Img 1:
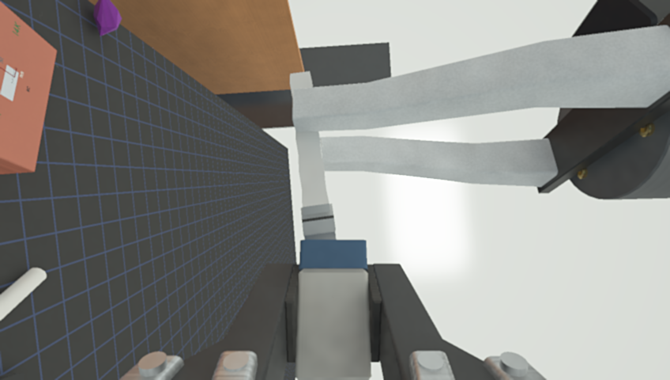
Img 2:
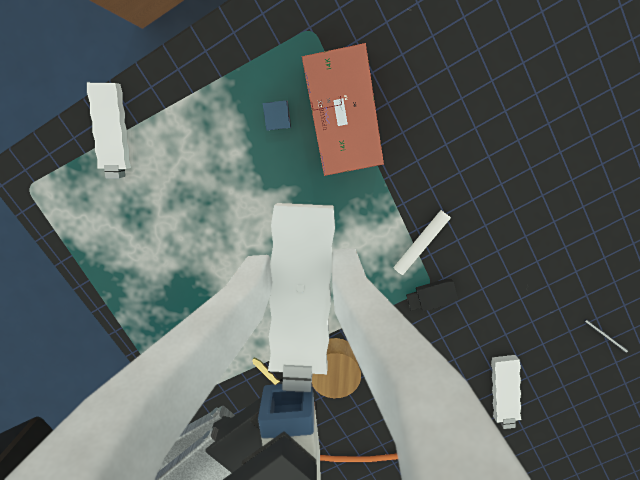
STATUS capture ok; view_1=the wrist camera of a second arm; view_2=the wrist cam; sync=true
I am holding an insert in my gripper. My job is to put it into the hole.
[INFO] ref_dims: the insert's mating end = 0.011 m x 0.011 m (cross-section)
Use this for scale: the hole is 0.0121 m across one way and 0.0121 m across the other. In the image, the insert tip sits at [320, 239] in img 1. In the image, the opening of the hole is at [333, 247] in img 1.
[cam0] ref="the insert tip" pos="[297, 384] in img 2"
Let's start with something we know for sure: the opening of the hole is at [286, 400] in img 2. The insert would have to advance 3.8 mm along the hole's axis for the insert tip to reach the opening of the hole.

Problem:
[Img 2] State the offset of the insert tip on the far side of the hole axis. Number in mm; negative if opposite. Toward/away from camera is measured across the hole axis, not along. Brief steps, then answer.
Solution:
Img 2: leading end at [297, 384], hole at [286, 400]
Img 1: leading end at [320, 239], hole at [333, 247]
Let g be the gap along the axis, d the offset away from img 2's camera, and s the offset to the right in img 2
s ≈ 5.3 mm
In img 2 it looks 5.1 mm out along the axis: 0.77 g + 0.63 d - 0.01 s = 5.1
In img 1 it looks -4.2 mm across the axis (right is positive): -0.99 d - 0.14 s = -4.2
Solving: g = 3.8 mm, d = 3.5 mm
=> 3.5
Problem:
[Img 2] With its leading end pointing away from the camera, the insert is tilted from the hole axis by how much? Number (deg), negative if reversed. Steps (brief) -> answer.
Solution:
If it were straight, the insert would be seen about 52° from end-on
It's seen about 59° from end-on
Its tail end leans 59 - 52 = 7° away from the camera, so its leading end points towards the camera
=> -7
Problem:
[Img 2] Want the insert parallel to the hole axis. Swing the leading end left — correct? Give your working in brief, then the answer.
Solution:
Leading end at [297, 384]
50 mm back along its center line: [302, 262]
If it were straight, that would be at [282, 269]
The difference has a component of 20.7 px right
At about 2.73 px/mm, that's 20.7 / 2.73 = 7.6 mm
Its tail end leans asin(7.6 / 50) = 9° that way, so its leading end points left
=> No
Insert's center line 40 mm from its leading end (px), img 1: [309, 147]
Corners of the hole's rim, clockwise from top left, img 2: [272, 391], [302, 388], [301, 409], [269, 412]
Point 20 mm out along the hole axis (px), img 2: [280, 356]
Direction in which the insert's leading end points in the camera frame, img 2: [-0.05, 0.98, 0.21]
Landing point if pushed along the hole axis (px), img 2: [298, 391]
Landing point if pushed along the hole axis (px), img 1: [320, 250]
